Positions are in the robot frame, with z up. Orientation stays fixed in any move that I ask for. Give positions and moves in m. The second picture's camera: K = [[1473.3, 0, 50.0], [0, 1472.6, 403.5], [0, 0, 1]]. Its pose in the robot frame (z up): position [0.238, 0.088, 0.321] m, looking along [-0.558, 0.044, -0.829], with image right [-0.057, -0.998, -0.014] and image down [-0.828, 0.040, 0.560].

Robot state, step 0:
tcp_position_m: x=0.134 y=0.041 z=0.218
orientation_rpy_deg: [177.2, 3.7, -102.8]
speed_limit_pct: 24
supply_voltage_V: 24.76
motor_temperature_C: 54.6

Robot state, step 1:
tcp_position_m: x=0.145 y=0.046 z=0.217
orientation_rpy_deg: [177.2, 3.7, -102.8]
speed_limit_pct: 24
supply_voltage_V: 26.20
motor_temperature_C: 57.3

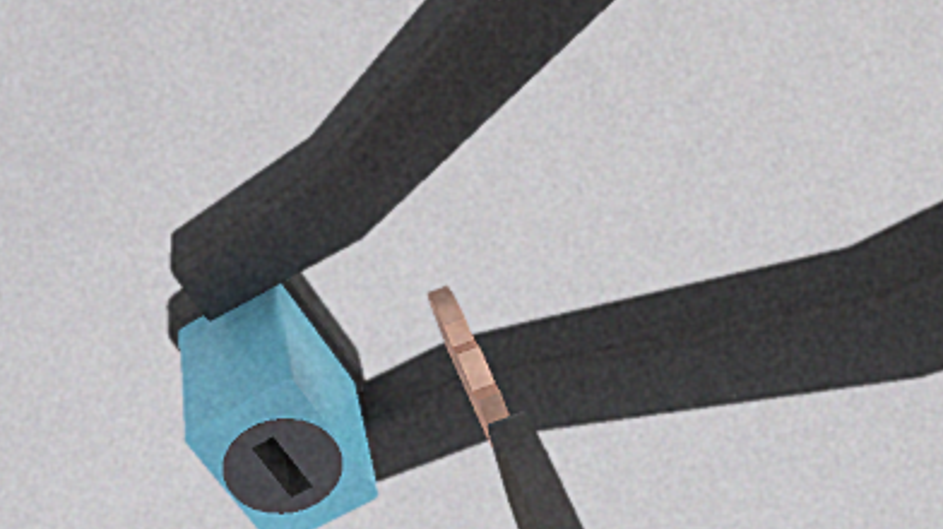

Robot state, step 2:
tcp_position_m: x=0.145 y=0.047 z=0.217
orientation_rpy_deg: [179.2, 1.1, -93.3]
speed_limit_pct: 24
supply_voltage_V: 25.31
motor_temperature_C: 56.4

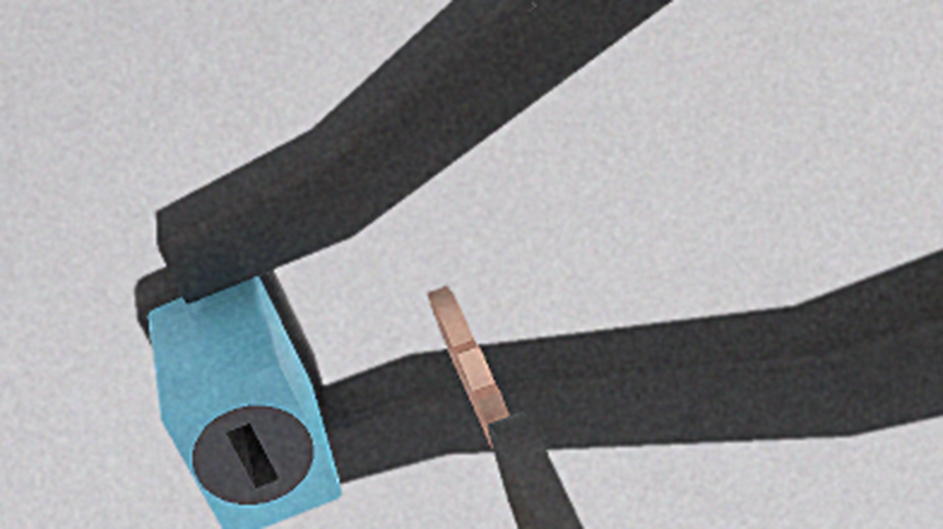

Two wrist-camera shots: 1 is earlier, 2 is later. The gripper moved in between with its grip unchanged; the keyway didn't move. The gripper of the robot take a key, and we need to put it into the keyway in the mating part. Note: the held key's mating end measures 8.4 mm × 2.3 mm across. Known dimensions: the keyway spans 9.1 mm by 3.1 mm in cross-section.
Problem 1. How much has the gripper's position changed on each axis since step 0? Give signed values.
x=0.011 y=0.006 z=-0.001
